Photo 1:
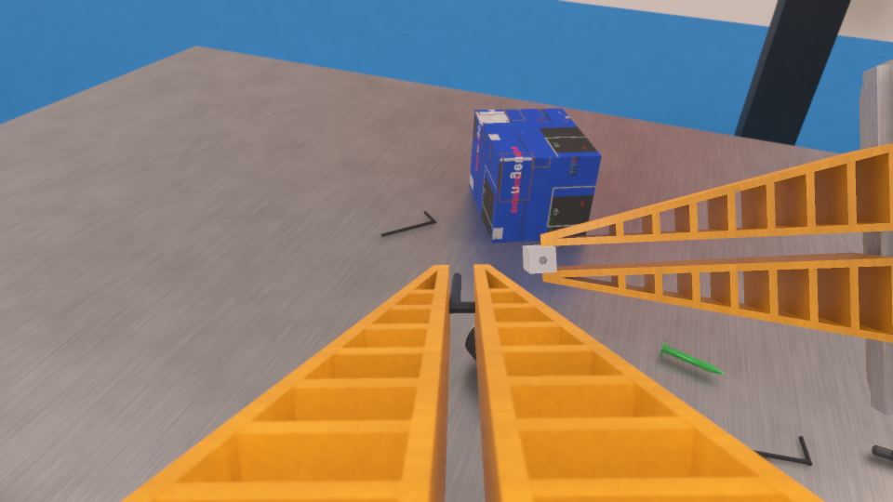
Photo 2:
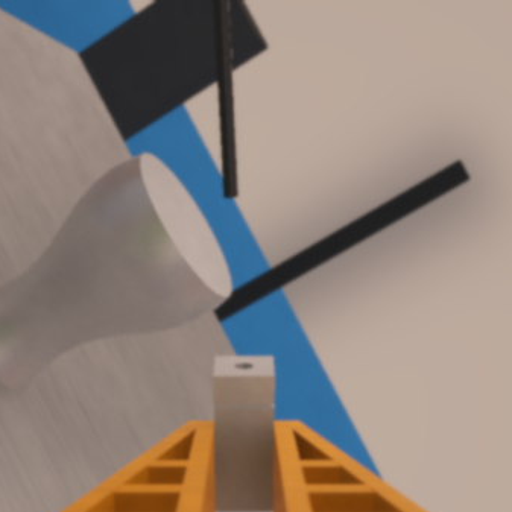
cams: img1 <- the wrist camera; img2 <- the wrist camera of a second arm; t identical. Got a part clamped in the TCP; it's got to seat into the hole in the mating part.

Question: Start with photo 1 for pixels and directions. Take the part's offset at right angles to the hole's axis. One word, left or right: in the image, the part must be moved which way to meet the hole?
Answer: right

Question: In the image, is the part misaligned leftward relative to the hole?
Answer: Yes

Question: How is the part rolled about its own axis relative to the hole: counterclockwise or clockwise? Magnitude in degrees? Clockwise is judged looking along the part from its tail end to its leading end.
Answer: Unclear from this view: somewhere between 14.0 degrees clockwise and 15.0 degrees counterclockwise. A closer look or another angle would help.

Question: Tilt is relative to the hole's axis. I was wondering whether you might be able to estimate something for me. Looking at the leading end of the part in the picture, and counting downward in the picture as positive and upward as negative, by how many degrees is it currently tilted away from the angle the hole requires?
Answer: -2.7°

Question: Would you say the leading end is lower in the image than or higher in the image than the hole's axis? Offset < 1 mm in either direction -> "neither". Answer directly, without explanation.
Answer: Lower
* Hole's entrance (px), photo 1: (542, 260)
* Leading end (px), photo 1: (457, 276)
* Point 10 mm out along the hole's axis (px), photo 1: (546, 262)
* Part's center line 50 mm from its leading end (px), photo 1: (454, 302)
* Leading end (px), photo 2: (230, 197)
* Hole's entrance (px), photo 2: (244, 366)
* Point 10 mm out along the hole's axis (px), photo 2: (244, 305)
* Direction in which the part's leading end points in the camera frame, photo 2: [0.05, 0.94, 0.34]
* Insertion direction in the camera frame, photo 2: [0.00, 0.94, 0.35]
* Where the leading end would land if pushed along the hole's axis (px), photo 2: (231, 313)
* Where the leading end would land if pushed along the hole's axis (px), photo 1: (457, 271)

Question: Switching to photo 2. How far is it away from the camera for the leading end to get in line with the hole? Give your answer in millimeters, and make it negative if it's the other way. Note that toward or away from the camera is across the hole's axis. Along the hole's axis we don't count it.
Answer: -32

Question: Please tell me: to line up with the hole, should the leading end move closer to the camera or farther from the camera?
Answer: Closer
